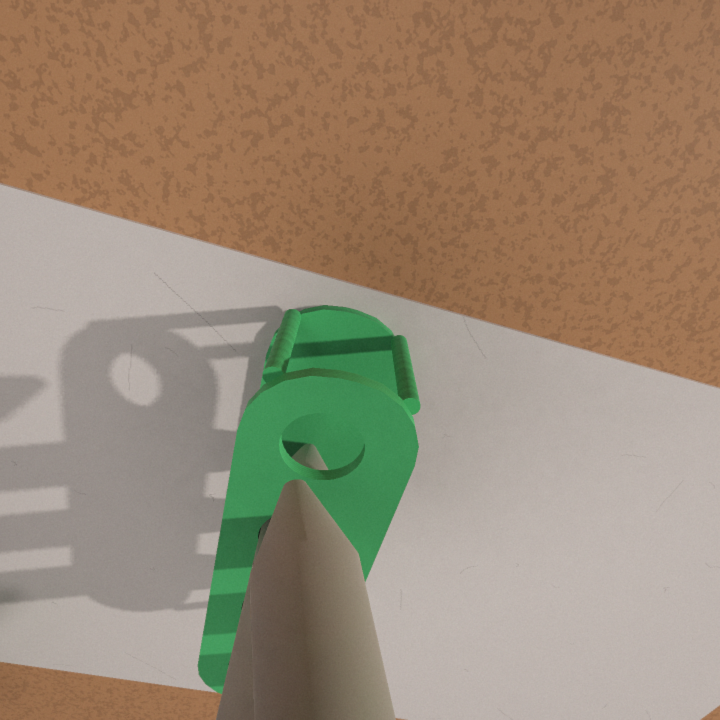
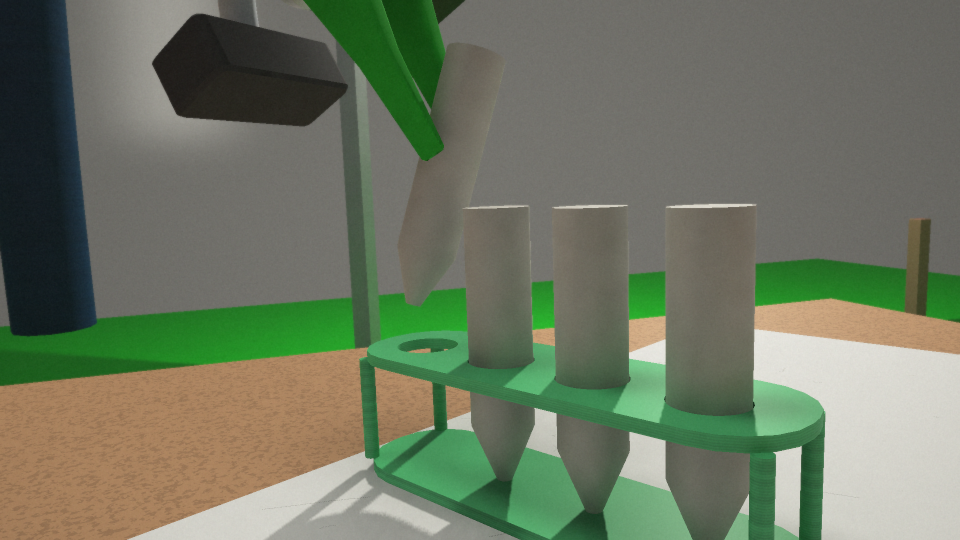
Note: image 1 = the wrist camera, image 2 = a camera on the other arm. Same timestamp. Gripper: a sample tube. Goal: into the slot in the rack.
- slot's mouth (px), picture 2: (427,345)
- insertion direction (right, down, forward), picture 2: [0.04, 0.99, 0.13]
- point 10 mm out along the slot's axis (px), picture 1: (318,477)
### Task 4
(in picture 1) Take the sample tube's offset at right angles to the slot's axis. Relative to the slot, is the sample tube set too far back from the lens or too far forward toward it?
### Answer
Too far forward toward the lens, 1.2 mm.
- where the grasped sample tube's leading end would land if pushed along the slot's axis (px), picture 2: (415,347)
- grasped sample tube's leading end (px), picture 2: (413,304)
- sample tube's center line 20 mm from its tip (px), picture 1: (307,581)
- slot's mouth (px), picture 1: (322,448)
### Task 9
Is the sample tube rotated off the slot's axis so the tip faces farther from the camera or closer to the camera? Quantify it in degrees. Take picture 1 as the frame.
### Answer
10° closer
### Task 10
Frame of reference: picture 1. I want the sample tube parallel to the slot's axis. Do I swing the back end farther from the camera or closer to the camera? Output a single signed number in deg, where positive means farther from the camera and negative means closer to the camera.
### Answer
-10
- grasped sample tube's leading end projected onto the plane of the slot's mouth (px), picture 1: (302,441)
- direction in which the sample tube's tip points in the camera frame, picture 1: [-0.22, -0.64, 0.73]
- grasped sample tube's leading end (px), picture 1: (294,486)
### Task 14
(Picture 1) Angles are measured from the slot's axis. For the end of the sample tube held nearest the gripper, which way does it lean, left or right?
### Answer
right
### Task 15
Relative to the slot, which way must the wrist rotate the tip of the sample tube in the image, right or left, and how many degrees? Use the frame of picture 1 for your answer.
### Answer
Right, 14 degrees
